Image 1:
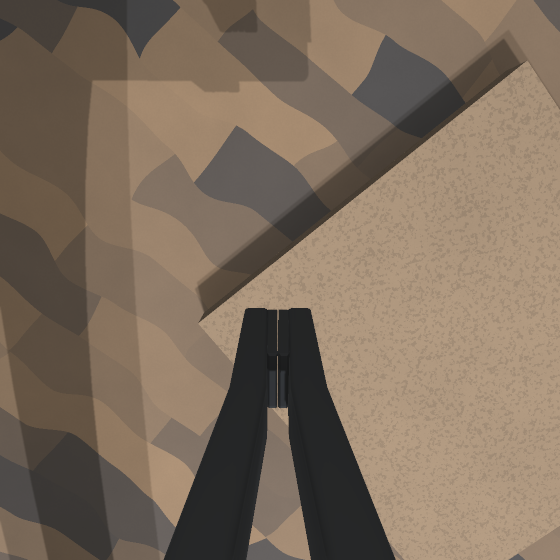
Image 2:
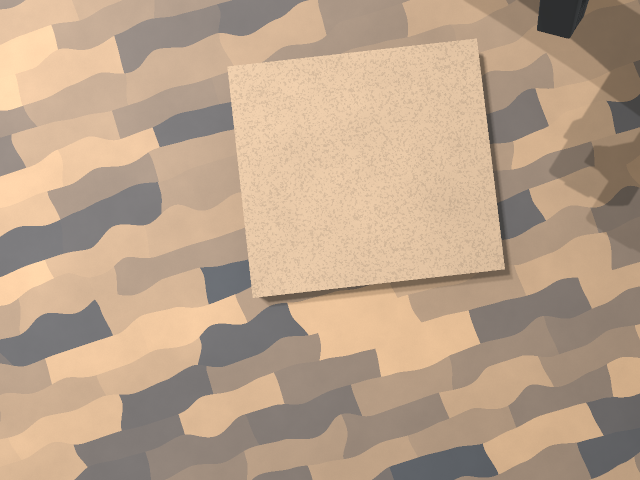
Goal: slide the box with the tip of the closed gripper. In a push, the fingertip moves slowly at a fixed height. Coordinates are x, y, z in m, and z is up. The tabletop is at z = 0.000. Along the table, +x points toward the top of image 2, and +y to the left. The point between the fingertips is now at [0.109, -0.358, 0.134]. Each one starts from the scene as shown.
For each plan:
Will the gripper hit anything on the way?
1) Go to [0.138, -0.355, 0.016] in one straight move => Yes.
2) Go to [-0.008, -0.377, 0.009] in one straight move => Yes.
